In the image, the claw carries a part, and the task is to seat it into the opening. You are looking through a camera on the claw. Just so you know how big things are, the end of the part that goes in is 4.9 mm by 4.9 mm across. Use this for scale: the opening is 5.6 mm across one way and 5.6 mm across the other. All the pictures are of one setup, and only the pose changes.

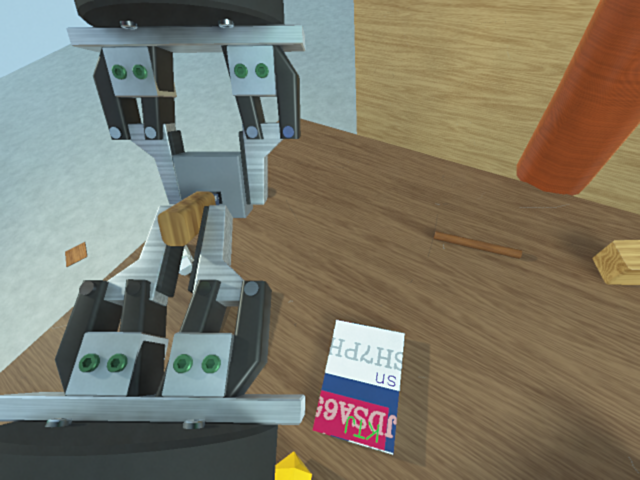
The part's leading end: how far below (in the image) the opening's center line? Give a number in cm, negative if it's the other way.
0.00
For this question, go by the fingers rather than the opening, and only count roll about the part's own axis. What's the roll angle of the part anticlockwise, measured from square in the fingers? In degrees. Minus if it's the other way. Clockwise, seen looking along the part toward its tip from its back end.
0.0
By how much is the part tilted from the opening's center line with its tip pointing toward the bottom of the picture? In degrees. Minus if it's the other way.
0.0
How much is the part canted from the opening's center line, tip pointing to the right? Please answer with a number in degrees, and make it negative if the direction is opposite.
0.0
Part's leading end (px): [213, 199]

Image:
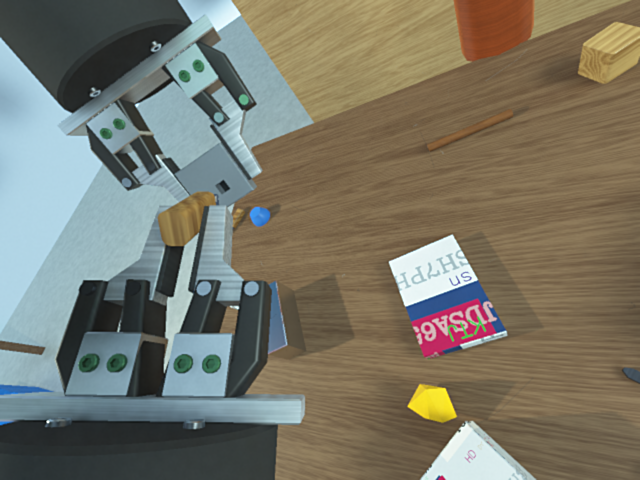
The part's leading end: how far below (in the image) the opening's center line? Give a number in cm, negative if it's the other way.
0.24
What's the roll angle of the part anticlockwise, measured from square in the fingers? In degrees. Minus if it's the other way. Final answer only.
-2.1
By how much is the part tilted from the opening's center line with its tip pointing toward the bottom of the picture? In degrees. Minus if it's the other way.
-5.9
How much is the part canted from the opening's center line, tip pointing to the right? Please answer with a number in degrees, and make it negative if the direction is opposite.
6.2
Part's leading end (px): [213, 199]

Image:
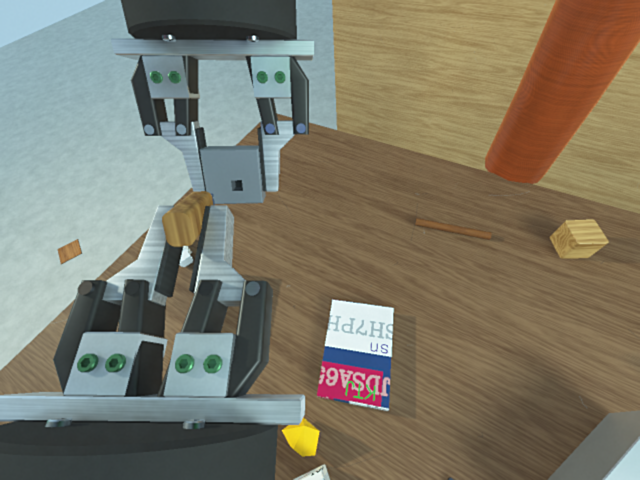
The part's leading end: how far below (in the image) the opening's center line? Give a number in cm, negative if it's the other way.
0.01
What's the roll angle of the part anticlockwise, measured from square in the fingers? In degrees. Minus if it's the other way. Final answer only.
0.0
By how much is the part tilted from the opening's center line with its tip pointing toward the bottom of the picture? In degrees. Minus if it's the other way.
0.0
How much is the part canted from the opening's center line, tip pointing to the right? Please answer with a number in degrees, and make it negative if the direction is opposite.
-1.1
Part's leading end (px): [208, 199]

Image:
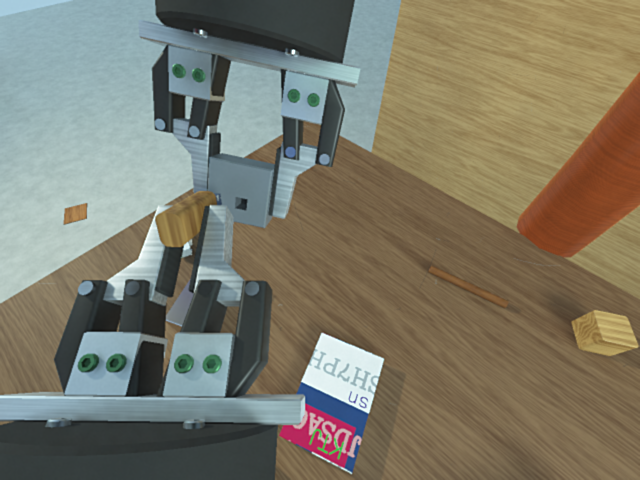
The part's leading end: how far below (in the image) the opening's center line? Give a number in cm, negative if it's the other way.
-0.42
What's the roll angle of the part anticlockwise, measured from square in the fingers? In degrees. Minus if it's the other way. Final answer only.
0.1
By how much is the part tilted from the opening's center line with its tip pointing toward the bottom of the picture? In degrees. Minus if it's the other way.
-1.8
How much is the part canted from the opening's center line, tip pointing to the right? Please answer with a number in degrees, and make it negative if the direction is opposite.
0.5
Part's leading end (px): [215, 198]

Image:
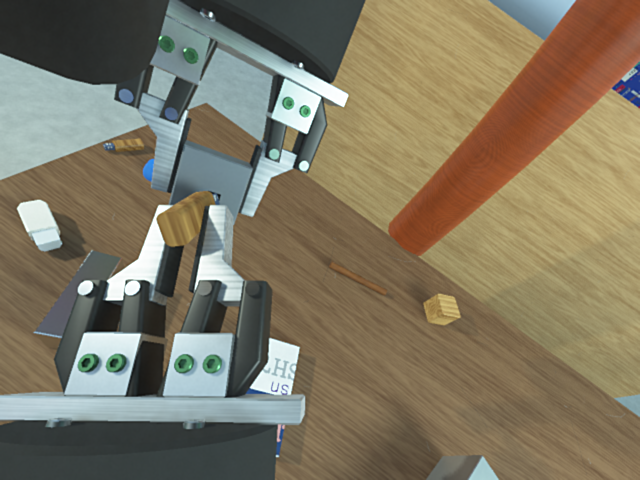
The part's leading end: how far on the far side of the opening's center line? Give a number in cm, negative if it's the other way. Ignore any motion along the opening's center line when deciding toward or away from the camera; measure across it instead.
0.01
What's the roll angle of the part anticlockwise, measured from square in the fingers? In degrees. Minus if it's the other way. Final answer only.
7.2
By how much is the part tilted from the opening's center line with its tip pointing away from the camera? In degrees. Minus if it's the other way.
0.1
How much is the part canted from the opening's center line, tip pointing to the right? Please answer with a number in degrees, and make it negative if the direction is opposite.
20.2
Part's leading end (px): [213, 199]

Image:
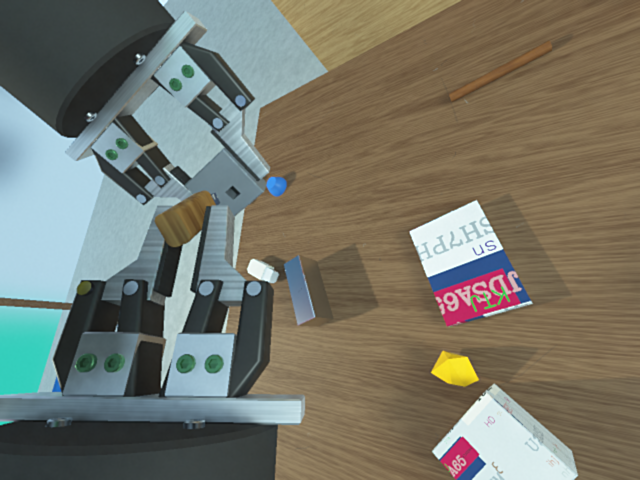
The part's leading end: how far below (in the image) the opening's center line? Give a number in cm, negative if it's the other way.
-0.45
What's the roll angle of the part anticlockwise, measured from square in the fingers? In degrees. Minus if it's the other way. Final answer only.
18.7
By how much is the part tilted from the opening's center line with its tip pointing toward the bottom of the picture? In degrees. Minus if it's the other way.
4.4
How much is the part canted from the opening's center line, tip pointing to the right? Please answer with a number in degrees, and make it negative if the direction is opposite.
3.8
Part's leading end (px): [213, 199]

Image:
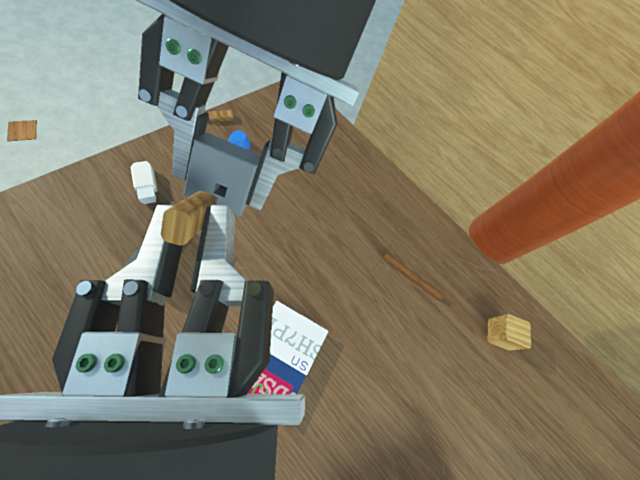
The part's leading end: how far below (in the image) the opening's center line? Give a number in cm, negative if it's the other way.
0.02
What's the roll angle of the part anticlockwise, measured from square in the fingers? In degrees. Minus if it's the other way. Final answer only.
-17.9
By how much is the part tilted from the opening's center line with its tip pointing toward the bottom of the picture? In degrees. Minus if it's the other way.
10.0
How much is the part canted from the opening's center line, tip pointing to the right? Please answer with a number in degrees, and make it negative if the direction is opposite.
-4.1
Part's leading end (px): [211, 200]

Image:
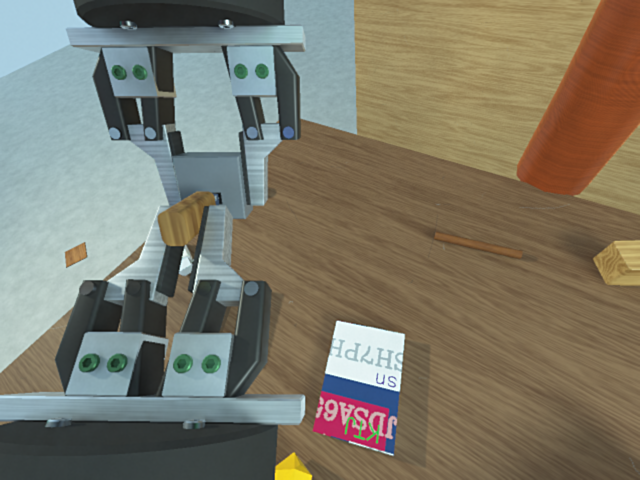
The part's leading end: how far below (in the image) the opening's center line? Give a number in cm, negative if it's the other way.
-0.02
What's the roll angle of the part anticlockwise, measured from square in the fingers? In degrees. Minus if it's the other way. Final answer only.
0.0
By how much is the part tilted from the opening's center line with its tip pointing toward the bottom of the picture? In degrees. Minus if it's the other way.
0.0
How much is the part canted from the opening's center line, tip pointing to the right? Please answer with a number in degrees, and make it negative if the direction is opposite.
0.0
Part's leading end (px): [213, 199]
